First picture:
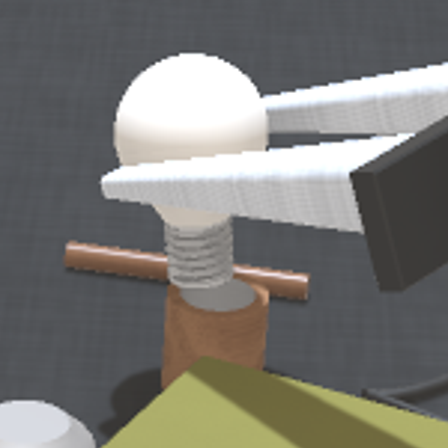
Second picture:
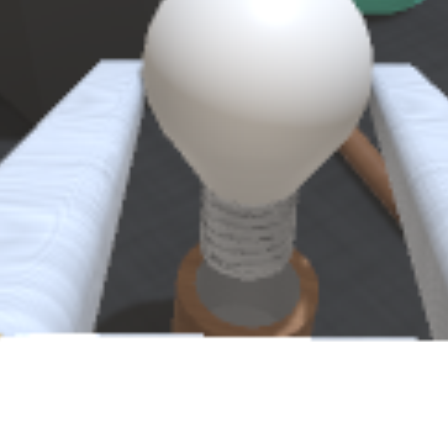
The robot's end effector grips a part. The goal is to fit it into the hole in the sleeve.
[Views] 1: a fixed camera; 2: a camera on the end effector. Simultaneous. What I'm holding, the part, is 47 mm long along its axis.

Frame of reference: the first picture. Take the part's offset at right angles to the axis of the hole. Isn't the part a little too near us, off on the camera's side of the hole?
No

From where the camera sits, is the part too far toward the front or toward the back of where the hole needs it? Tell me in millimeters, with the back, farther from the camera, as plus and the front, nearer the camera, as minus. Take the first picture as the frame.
+2.2 mm

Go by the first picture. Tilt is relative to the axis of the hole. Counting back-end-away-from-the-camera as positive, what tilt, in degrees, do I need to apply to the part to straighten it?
-2.1 degrees

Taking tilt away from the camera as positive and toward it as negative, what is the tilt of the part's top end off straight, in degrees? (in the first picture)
+2.1°

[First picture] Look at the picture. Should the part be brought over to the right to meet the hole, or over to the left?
right

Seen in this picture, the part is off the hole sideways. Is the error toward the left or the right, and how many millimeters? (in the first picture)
Toward the left, 3.6 mm

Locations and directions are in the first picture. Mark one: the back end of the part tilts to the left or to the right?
left
